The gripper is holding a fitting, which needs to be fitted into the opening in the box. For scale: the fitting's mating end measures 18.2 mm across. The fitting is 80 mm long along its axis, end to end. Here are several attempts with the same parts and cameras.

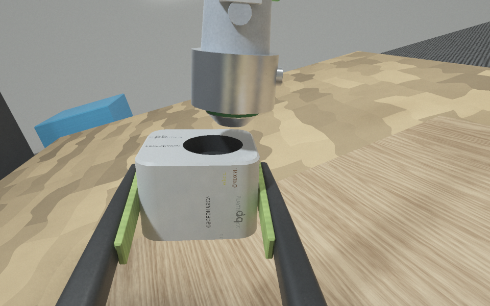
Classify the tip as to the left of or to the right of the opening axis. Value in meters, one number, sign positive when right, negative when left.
+0.0065
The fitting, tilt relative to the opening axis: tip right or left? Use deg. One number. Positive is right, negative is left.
-2
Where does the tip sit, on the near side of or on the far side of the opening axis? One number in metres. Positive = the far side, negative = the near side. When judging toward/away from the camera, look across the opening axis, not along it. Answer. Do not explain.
+0.0016
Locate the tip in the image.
(231,123)

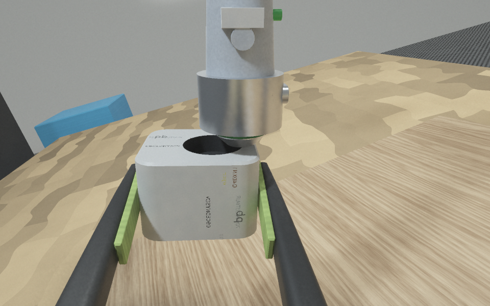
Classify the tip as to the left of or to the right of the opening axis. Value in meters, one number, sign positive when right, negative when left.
+0.0097
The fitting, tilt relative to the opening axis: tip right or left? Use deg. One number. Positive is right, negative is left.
+2
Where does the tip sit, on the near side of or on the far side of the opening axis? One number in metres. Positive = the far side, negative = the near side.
+0.0002
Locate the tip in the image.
(240,142)
